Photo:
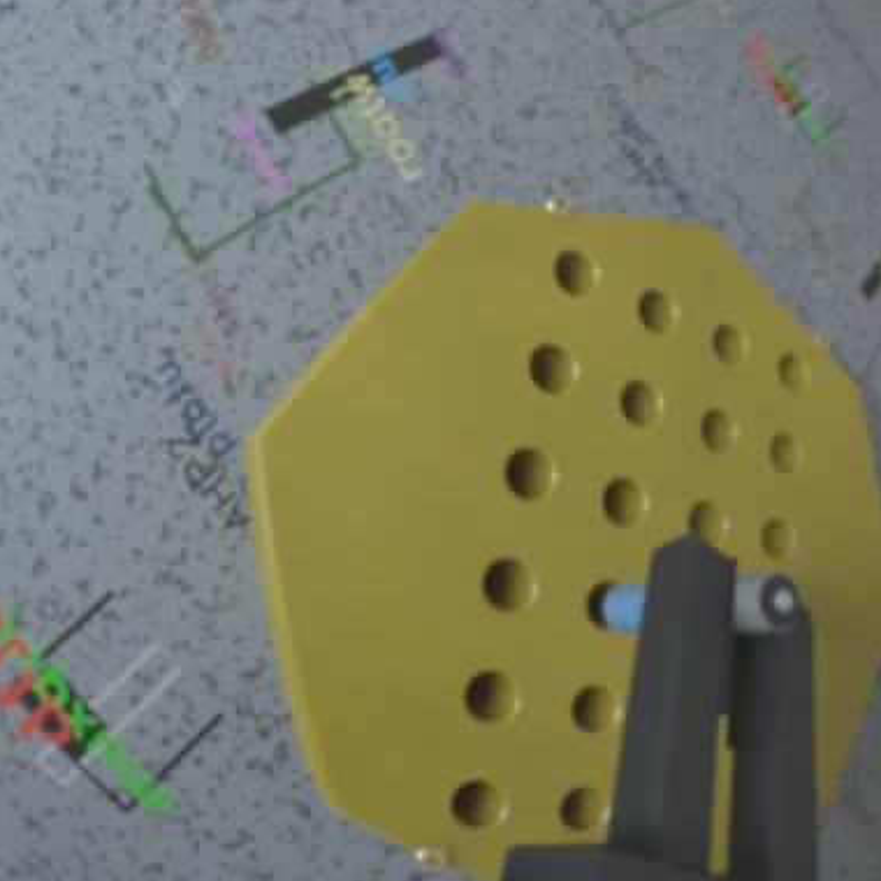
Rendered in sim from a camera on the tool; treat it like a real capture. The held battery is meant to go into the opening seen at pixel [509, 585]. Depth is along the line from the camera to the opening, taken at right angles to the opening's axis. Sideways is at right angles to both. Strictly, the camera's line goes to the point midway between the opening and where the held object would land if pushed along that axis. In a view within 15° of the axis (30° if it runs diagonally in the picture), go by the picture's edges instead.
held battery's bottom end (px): (623, 609)
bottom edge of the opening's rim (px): (505, 611)
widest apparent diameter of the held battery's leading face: 47 px
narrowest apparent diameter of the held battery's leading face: 39 px
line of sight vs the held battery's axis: 35 degrees
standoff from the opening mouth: 29 mm
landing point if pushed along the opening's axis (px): (559, 597)
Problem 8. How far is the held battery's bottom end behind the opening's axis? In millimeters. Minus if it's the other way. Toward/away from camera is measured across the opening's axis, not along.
13
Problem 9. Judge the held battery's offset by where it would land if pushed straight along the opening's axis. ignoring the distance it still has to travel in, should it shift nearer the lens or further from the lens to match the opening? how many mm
nearer the lens, 13 mm
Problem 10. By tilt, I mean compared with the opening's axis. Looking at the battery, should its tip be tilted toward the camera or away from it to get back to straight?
away
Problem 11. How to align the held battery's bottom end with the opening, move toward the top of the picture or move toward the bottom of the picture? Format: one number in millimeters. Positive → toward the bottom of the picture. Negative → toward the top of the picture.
0
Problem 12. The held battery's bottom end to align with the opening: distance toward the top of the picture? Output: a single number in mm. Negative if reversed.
0
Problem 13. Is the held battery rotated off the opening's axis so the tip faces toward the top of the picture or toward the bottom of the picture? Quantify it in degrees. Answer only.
6 degrees down
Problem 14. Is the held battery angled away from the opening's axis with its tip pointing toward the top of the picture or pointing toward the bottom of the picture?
down
